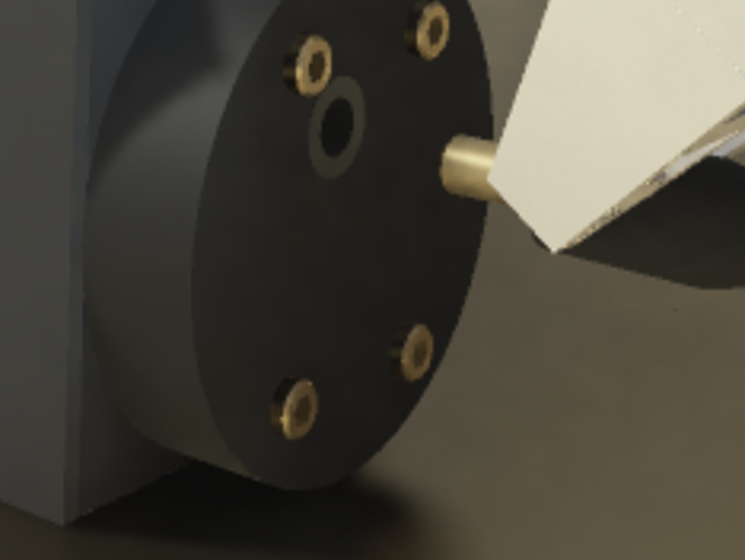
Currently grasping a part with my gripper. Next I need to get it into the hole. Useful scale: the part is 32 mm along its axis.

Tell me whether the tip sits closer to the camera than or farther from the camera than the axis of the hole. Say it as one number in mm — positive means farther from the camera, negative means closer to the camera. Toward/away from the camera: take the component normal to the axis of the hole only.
-1
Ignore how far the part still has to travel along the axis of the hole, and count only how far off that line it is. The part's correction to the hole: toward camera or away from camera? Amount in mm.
Away from camera, 1 mm.
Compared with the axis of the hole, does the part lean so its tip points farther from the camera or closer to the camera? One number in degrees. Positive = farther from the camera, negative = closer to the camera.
1
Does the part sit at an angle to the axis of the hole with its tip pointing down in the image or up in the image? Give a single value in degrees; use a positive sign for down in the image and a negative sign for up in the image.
0
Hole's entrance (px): [336, 127]
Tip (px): [448, 161]
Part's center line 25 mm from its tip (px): [711, 222]
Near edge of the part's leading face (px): [438, 159]
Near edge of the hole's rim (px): [321, 123]
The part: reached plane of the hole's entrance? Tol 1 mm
No
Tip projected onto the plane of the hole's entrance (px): [327, 134]
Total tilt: 1°
